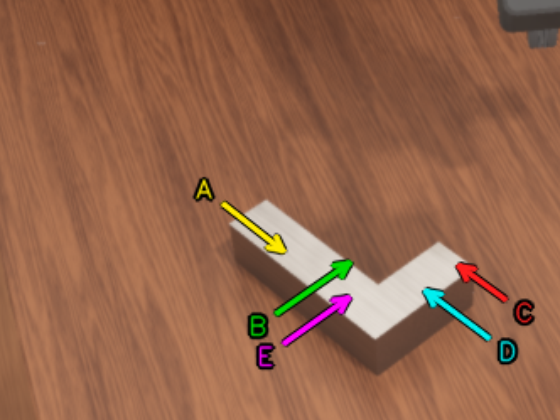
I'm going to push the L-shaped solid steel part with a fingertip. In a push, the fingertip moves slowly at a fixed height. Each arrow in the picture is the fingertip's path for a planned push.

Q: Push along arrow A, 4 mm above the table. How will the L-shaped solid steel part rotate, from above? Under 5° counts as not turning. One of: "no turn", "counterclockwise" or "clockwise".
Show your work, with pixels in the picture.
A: The push goes from (223, 204) to (282, 250).
In the picture, it goes mostly right.
The center of mass is at (349, 288). Projected to the push's height, it's at (350, 301).
The push's line passes through the center of mass.
Pushing right, through the center of mass, slides it with almost no turn.
Answer: no turn
